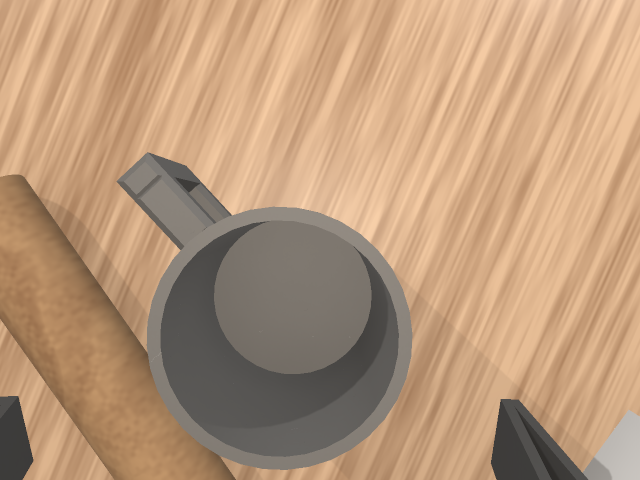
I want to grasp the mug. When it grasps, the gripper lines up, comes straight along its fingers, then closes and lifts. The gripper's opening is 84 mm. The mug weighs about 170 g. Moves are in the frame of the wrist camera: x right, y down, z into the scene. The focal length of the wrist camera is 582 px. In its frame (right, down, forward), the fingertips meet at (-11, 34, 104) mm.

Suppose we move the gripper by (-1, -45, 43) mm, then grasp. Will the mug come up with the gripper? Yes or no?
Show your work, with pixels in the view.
Open fingertips: (106, 195) and (438, 197)
Their height above the table: 82 mm
Way in: clear.
The fingers overlap it by 2 mm from their tips.
They only catch its edge, so the first finger pushes it aside.
Answer: No
